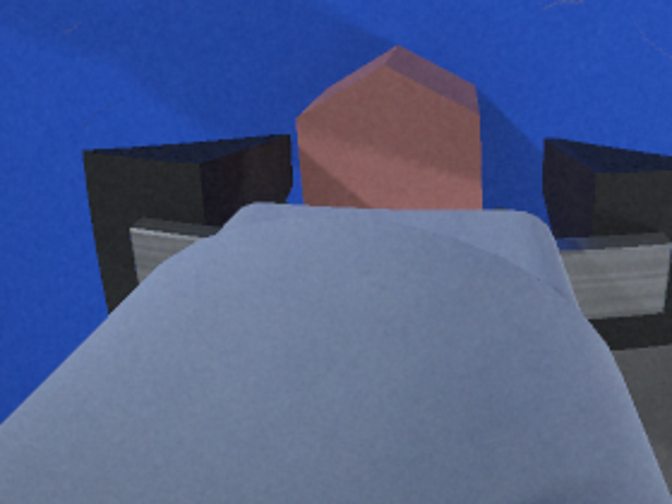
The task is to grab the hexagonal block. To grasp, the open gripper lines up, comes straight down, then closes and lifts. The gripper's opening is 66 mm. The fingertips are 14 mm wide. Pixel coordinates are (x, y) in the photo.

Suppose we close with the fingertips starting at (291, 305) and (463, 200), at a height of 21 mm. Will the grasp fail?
Yes
